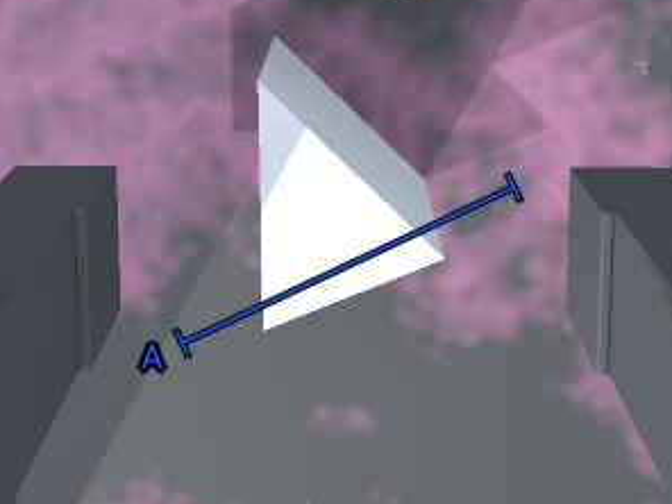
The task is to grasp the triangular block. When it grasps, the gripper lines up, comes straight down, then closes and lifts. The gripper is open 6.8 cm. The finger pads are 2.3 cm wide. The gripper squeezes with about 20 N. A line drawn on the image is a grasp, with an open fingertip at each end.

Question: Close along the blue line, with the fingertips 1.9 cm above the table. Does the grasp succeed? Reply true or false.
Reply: true
